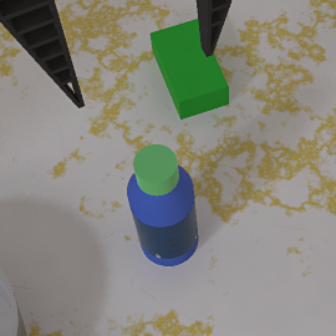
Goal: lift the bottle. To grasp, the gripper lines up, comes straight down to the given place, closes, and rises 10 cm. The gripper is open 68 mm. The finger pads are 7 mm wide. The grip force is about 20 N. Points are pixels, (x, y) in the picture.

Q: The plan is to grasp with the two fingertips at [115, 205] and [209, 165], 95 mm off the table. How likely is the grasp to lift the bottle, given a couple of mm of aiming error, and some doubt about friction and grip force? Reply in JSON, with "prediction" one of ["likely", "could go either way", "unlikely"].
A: {"prediction": "likely"}
